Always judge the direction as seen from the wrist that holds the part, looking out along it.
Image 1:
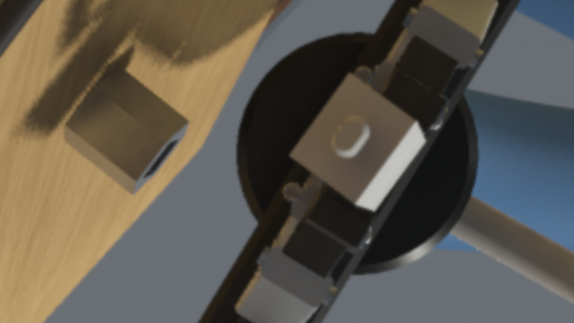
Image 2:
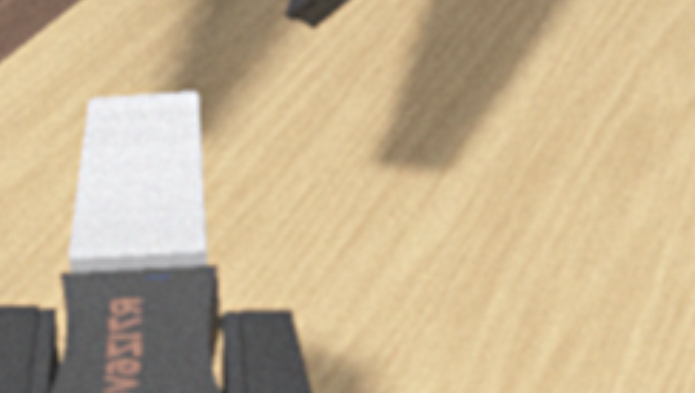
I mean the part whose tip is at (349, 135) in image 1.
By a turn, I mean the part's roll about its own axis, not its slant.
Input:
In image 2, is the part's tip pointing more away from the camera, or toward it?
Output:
away
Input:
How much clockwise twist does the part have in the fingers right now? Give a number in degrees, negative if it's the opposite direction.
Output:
-5
